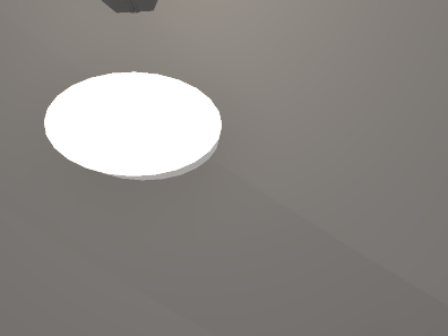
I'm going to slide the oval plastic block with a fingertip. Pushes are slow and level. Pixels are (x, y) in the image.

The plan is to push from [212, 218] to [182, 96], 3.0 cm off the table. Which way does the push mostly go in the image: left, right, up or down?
up

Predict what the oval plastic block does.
It slides, and turns counterclockwise by about 40° (seen from above).
